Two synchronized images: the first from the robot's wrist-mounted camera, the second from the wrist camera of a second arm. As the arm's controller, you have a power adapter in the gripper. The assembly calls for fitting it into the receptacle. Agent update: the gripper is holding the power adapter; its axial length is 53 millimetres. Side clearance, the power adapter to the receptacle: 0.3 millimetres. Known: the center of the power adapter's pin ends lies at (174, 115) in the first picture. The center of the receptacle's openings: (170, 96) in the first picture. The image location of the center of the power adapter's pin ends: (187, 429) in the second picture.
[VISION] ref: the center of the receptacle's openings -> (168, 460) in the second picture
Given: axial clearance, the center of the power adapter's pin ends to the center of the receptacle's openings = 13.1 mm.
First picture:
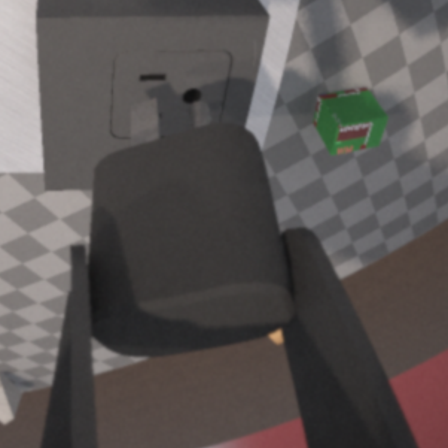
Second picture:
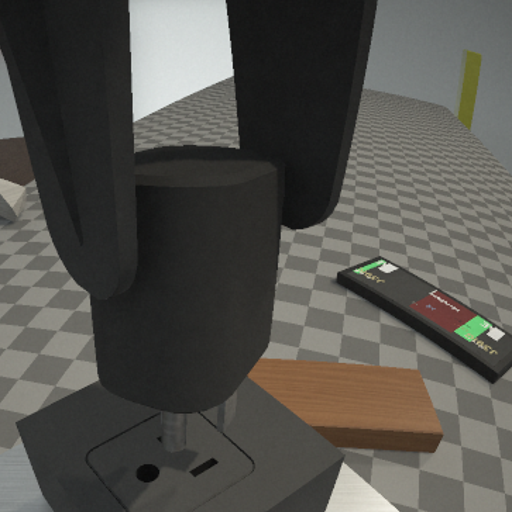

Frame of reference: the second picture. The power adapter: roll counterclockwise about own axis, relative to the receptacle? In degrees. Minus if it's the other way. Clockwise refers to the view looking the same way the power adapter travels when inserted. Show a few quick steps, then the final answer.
Across its tip, its midline runs from (156, 419) to (219, 439)
Matched to the receptacle, that would run from (166, 412) to (209, 447)
So it's rolled about 26° counterclockwise
Answer: 26
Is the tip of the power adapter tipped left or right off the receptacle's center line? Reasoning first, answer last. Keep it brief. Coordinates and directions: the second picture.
Tip at (187, 429)
50 mm back along its center line: (190, 177)
If it were straight, that would be at (179, 187)
The difference has a component of 12.9 px right
At about 6.85 px/mm, that's 12.9 / 6.85 = 1.9 mm
Its rear end leans asin(1.9 / 50) = 2° that way, so its tip points left
Answer: left
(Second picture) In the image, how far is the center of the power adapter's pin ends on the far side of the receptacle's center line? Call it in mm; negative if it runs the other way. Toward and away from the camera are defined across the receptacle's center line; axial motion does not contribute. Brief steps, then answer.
The second picture: tip at (187, 429), receptacle at (168, 460)
The first picture: tip at (174, 115), receptacle at (170, 96)
Let g be the gap along the axis, d the offset away from the second picture's camera, and s the offset to the right in the second picture
s ≈ 4.1 mm
In the second picture it looks 6.2 mm out along the axis: 0.65 g + 0.76 d - 0.02 s = 6.2
In the first picture it looks -0.1 mm across the axis (right is positive): -0.81 d - 0.59 s = -0.1
Solving: g = 13.0 mm, d = -2.9 mm
Answer: -2.9
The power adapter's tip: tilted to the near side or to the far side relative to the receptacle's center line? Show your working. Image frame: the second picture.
If it were straight, the power adapter would be seen about 44° from end-on
It's seen about 51° from end-on
Its rear end leans 51 - 44 = 7° to the far side, so its tip points to the near side
Answer: near side
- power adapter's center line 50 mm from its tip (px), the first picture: (189, 313)
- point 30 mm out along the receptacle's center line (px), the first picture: (193, 180)
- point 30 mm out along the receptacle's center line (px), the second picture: (162, 355)
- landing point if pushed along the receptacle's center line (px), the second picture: (187, 469)
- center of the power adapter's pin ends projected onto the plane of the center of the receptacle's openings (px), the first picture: (165, 82)
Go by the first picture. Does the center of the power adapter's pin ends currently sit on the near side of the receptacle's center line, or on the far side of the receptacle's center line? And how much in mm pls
near side, 5.0 mm
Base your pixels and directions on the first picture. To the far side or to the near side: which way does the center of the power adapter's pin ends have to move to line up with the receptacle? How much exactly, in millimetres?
far side, 5.0 mm
